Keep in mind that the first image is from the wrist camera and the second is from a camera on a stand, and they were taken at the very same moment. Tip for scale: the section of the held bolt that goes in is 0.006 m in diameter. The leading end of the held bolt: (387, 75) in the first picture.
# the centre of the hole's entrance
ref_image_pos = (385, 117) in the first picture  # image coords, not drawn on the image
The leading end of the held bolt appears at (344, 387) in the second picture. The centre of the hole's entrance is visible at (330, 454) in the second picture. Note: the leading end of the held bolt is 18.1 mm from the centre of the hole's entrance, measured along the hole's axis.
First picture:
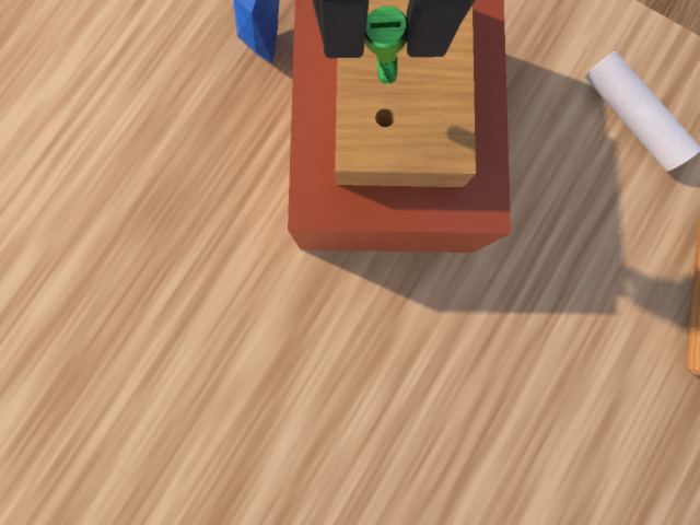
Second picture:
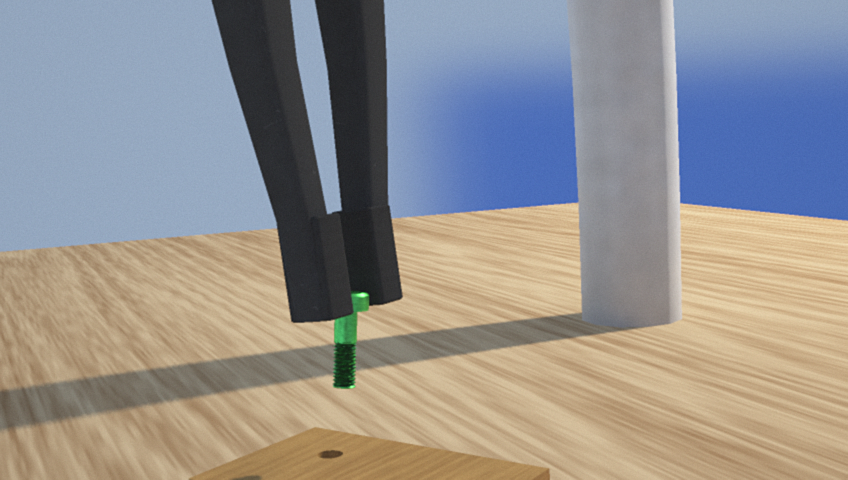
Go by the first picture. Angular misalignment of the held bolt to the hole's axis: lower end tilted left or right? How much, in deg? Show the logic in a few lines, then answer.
Lower end at (387, 75)
20 mm back along its center line: (385, 34)
If it were straight, that would be at (395, 34)
The difference has a component of 9.3 px left
At about 3.84 px/mm, that's 9.3 / 3.84 = 2.4 mm
Its upper end leans asin(2.4 / 20) = 7° that way, so its lower end points right
So: right, 7°
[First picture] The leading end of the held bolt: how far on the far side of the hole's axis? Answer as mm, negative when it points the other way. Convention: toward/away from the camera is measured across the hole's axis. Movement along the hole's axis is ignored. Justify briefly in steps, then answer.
The first picture: lower end at (387, 75), hole at (385, 117)
The second picture: lower end at (344, 387), hole at (330, 454)
Let g be the gap along the axis, d the offset away from the first picture's camera, and s the offset to the right in the first picture
s ≈ -1.8 mm
In the first picture it looks 12.1 mm out along the axis: 0.43 g + 0.9 d + 0.01 s = 12.1
In the second picture it looks 16.4 mm out along the axis: 0.95 g - 0.24 d - 0.19 s = 16.4
Solving: g = 18.1 mm, d = 4.8 mm
So: 4.8
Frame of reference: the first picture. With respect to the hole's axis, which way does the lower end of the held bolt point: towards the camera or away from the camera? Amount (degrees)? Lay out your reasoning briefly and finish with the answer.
Lower end at (387, 75)
20 mm back along its center line: (385, 34)
If it were straight, that would be at (395, 34)
The difference has a component of 1.8 px towards the camera
At about 3.57 px/mm, that's 1.8 / 3.57 = 0.5 mm
Its upper end leans asin(0.5 / 20) = 1° that way, so its lower end points away from the camera
So: away, 1°
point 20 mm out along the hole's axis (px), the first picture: (391, 88)
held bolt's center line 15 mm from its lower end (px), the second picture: (345, 327)
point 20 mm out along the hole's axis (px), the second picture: (326, 378)
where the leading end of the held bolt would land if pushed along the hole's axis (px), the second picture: (347, 456)
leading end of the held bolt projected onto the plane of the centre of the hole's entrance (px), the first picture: (382, 103)
